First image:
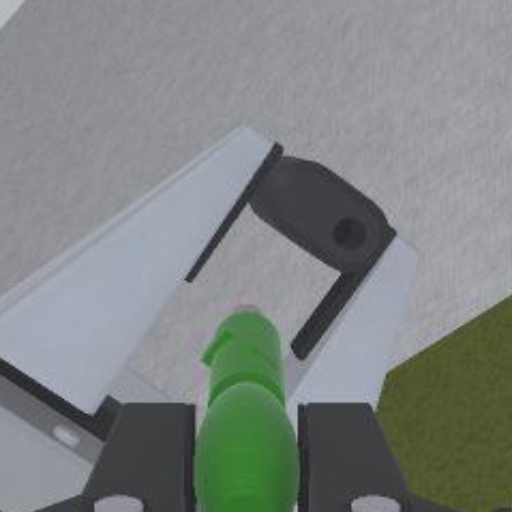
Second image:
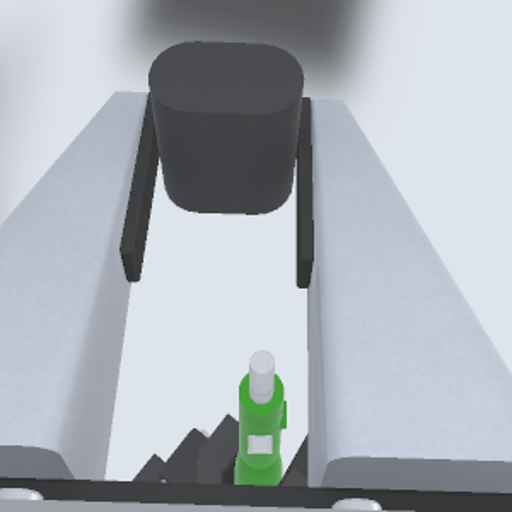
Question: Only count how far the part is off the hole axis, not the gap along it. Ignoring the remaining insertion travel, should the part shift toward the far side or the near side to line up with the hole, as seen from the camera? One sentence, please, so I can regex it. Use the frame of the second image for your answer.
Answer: It should shift toward the far side.
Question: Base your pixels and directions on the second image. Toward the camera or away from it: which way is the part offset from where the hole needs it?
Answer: Toward
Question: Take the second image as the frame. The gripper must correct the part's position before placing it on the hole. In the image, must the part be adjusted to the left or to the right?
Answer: To the left
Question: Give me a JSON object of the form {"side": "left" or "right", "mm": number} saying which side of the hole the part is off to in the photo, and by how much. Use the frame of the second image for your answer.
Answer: {"side": "right", "mm": 11.1}
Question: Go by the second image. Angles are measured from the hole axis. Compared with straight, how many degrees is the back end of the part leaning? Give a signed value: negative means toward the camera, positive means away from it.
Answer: -10°
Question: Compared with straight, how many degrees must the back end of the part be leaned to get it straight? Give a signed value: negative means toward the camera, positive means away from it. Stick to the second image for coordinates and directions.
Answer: +10°
